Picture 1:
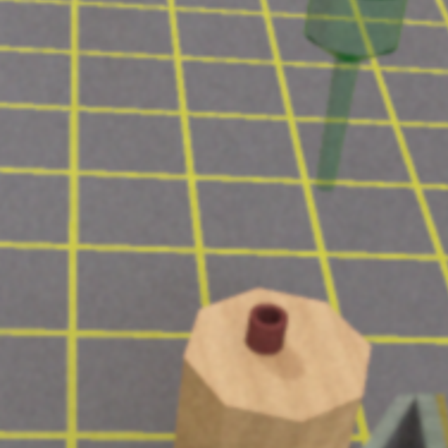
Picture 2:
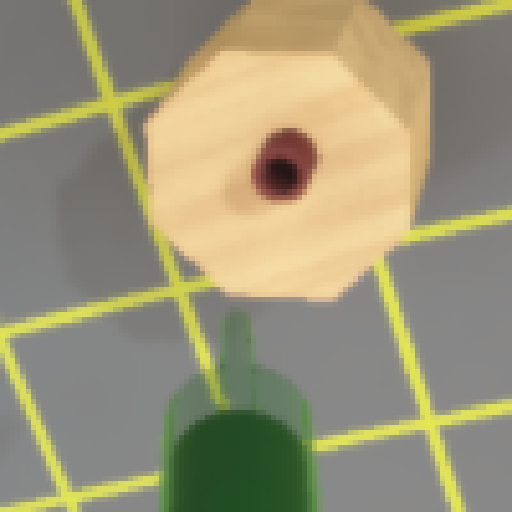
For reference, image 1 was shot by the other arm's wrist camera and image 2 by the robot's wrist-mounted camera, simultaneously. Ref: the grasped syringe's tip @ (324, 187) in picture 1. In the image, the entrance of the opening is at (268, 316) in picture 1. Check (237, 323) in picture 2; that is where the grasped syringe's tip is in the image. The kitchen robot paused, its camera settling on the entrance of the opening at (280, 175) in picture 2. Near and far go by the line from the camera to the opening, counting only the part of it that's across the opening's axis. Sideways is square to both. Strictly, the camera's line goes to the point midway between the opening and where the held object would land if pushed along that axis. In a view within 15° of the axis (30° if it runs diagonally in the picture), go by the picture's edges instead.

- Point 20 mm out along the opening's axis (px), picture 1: (284, 228)
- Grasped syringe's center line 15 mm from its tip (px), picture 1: (339, 100)
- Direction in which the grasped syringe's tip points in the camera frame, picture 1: [-0.12, 0.84, 0.53]
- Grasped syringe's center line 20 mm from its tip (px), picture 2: (237, 407)
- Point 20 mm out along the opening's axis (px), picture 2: (250, 241)
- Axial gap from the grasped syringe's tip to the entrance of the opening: 29.7 mm
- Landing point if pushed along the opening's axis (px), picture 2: (282, 215)
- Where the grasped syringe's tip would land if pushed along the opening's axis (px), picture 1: (297, 321)
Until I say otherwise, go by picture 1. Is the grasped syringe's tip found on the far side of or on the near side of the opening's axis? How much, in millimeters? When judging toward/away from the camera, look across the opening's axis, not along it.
0.0 mm
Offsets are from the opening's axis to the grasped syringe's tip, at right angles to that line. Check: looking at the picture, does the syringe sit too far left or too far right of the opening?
Too far right
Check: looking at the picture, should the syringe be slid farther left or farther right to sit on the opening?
Farther left
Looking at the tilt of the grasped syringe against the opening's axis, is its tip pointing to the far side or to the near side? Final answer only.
Near side
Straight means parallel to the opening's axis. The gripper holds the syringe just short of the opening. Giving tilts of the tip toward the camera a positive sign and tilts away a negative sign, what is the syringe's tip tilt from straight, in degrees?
+11.0°
